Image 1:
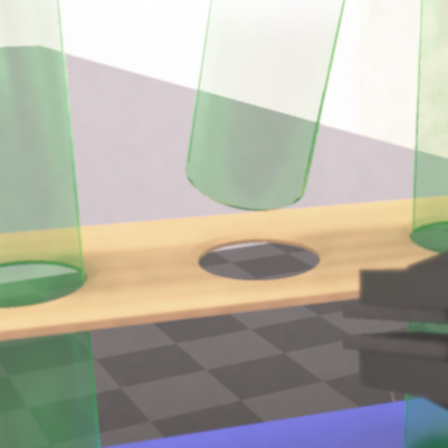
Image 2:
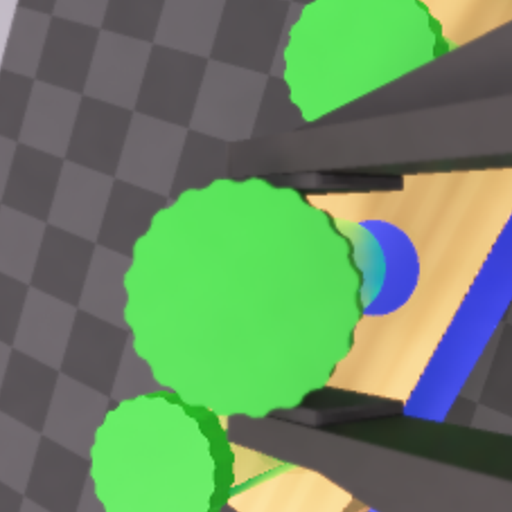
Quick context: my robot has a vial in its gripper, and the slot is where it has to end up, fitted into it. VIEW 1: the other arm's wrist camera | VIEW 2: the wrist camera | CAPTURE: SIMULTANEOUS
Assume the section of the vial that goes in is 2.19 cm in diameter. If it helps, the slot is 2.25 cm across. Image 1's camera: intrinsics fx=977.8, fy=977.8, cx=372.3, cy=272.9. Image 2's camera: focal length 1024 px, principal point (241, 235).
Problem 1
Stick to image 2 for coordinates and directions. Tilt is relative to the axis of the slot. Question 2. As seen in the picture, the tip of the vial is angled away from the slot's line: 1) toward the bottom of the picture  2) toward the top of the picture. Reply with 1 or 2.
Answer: 2

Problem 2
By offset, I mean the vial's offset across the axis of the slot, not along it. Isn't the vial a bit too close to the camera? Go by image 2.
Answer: No

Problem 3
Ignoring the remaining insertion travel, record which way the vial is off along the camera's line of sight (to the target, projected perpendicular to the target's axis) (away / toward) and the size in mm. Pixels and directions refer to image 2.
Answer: Away, 4 mm

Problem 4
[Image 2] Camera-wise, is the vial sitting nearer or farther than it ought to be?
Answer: farther

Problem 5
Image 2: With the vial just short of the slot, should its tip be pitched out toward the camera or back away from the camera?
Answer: Out toward the camera

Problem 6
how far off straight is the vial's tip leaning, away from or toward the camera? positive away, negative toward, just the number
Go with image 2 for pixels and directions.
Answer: +16°
